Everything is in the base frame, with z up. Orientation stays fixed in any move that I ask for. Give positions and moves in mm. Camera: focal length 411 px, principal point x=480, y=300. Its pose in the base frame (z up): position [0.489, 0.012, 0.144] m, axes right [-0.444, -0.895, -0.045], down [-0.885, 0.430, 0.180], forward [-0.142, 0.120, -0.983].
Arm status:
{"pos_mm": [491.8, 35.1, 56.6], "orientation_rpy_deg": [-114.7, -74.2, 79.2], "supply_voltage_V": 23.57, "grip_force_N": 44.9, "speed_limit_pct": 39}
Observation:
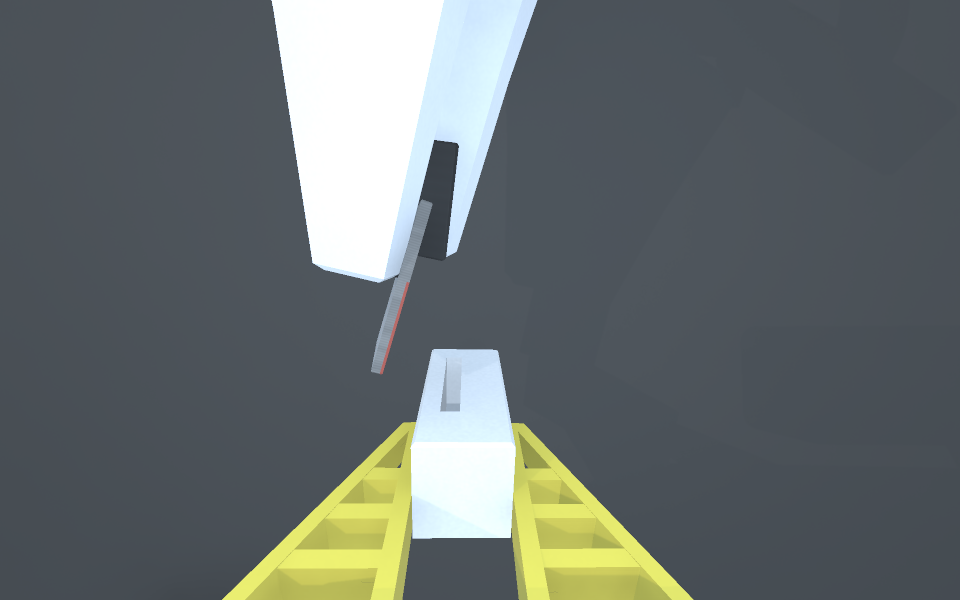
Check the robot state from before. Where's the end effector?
[491.8, 35.1, 56.6]
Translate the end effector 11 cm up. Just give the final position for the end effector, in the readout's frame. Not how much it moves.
[491.8, 35.1, 166.6]
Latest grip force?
44.9 N
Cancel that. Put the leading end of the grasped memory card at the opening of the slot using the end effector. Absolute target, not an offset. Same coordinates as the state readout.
[479.1, 24.9, 52.3]
